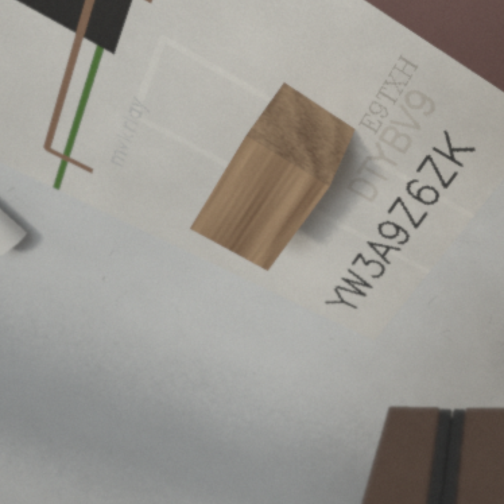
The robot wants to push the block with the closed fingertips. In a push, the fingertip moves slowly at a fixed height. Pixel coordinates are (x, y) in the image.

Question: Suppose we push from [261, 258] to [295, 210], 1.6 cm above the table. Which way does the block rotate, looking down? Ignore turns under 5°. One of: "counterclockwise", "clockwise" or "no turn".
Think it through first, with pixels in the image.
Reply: In the image, it goes mostly up.
The center of mass is at [276, 176]. Projected to the push's height, it's at [278, 172].
The push's line passes right of the center of mass.
Pushing up, right of the center of mass, turns it counterclockwise.
Answer: counterclockwise
